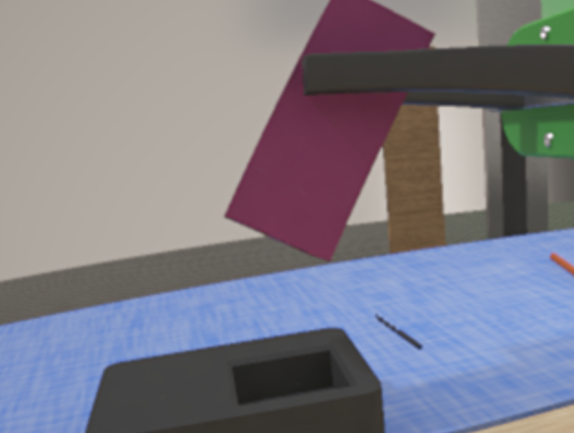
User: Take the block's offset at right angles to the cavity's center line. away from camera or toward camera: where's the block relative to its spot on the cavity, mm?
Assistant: away from camera, 7.7 mm

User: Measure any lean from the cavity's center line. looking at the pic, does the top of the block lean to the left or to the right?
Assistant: right

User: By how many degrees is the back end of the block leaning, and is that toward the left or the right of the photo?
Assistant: 31°, toward the right.

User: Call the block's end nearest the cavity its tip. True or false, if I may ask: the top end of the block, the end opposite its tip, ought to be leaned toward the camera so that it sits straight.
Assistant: True

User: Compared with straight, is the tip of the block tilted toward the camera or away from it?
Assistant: The tip is tilted 12° toward the camera.

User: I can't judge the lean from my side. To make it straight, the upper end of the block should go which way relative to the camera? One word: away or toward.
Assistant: toward
